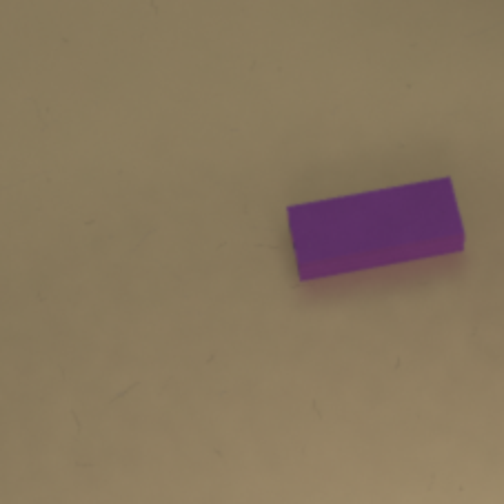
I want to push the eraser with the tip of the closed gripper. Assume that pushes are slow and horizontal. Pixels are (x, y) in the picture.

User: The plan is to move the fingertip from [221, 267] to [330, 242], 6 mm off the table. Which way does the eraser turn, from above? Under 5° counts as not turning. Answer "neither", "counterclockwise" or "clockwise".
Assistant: neither
